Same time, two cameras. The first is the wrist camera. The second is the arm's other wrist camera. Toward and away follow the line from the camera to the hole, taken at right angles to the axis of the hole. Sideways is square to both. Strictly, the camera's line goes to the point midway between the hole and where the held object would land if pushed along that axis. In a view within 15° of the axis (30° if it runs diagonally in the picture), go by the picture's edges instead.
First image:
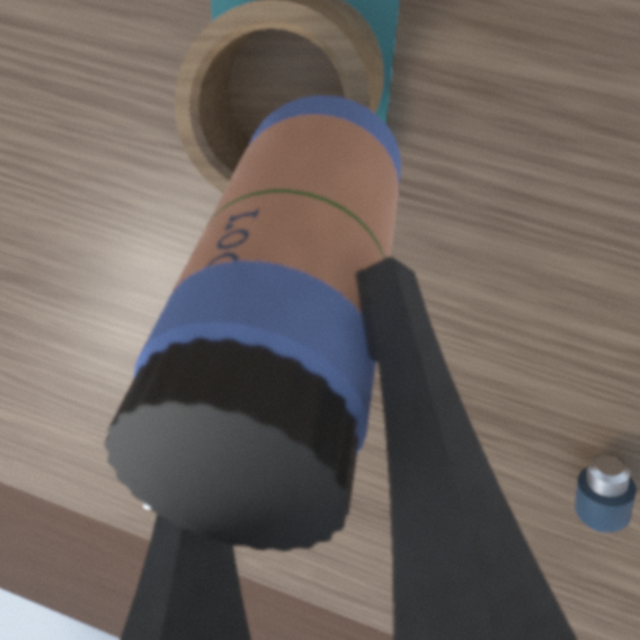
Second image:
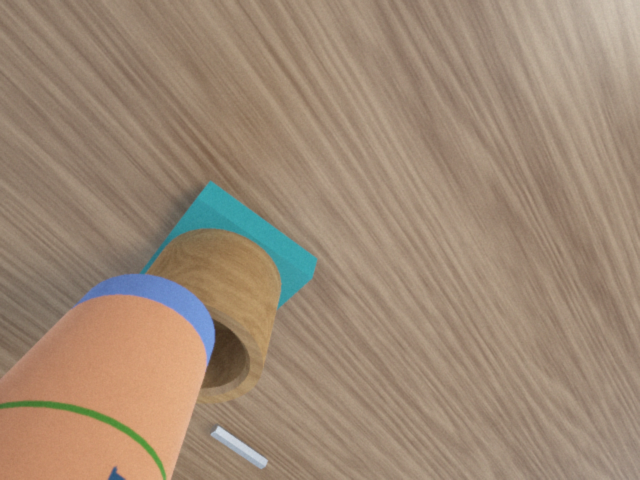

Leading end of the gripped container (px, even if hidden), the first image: (322, 166)
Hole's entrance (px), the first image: (267, 113)
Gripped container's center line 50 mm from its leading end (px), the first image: (282, 290)
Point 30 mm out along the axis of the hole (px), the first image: (234, 144)
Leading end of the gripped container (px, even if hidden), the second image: (149, 327)
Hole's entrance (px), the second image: (185, 356)
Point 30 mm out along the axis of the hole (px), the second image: (143, 447)
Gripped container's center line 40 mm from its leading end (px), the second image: (71, 456)
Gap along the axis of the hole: 5.9 mm
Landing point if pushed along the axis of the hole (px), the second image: (158, 313)
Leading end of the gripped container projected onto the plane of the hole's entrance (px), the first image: (326, 159)
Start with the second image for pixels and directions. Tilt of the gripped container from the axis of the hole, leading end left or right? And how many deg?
Left, 1°
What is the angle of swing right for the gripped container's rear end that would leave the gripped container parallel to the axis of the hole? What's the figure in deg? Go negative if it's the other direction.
-1
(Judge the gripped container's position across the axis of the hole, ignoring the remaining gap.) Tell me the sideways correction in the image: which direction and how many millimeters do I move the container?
Right, 13.7 mm
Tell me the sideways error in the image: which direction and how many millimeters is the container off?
Left, 13.7 mm
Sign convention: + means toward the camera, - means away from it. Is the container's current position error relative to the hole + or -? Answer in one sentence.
The error is +.
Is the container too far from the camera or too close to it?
Too close to the camera, by 14.3 mm.
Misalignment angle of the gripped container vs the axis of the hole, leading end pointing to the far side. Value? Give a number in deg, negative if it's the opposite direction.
11
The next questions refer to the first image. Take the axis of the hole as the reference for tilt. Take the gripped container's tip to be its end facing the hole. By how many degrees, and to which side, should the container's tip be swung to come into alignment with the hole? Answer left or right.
2 degrees, right
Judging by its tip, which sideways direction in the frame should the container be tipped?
Right
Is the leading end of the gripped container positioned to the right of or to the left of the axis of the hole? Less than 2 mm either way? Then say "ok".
Right
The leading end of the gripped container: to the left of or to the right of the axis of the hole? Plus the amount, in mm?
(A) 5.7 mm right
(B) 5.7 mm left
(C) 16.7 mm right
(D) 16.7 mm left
C
